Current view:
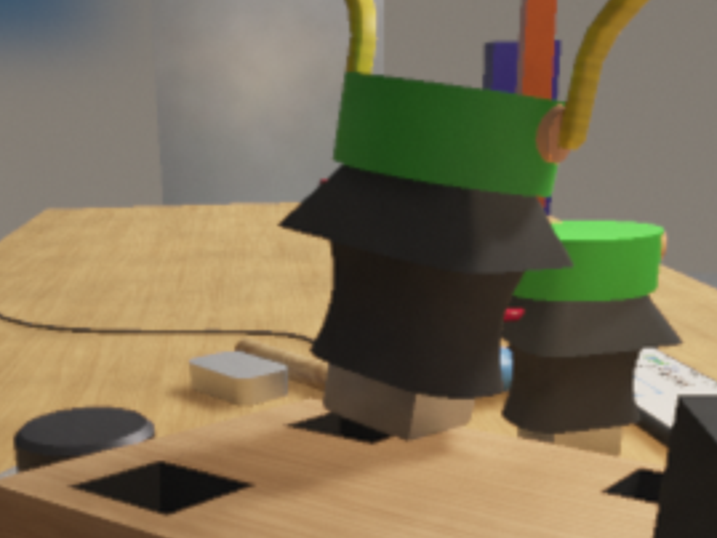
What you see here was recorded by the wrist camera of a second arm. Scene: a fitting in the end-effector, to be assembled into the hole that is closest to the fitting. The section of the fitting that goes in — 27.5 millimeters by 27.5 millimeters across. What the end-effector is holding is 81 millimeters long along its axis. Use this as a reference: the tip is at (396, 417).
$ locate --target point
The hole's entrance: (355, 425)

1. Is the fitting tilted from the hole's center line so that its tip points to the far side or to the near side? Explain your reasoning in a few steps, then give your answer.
If it were straight, the fitting would be seen about 77° from end-on
It's seen about 73° from end-on
Its rear end leans 77 - 73 = 4° to the near side, so its tip points to the far side
So: far side

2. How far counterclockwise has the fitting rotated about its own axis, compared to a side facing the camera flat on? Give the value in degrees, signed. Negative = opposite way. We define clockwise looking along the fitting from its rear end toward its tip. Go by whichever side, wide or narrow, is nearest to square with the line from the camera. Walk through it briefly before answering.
Across its tip, its midline runs from (356, 403) to (437, 433)
Square to the camera, that would run from (346, 409) to (446, 426)
So it's rolled about 34° clockwise
So: -34

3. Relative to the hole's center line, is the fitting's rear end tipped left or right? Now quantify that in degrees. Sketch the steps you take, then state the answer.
Tip at (396, 417)
50 mm back along its center line: (430, 221)
If it were straight, that would be at (409, 218)
The difference has a component of 21.2 px right
At about 4.14 px/mm, that's 21.2 / 4.14 = 5.1 mm
Its rear end leans asin(5.1 / 50) = 6° that way, so its tip points left
So: right, 6°
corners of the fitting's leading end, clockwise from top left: (325, 409), (386, 396), (465, 425), (407, 441)
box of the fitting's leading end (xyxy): [325, 396, 465, 441]
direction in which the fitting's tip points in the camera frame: [-0.14, 0.93, 0.34]
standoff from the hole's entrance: 4.2 mm
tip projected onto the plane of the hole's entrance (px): (395, 433)
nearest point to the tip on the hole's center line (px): (356, 410)
